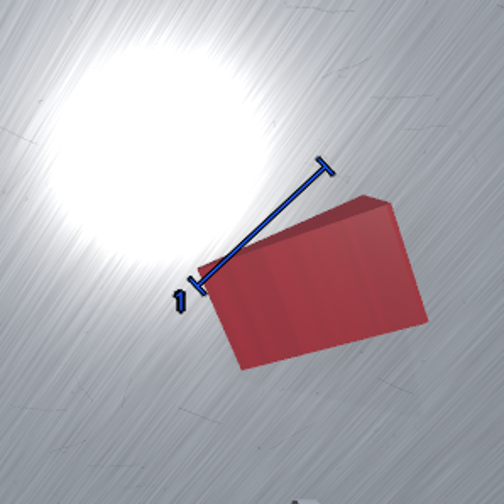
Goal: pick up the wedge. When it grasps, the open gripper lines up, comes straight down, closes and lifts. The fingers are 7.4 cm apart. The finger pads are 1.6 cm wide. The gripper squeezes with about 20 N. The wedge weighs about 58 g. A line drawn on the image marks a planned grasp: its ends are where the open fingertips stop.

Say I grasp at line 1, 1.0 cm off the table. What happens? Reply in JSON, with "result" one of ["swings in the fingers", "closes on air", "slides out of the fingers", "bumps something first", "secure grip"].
{"result": "slides out of the fingers"}
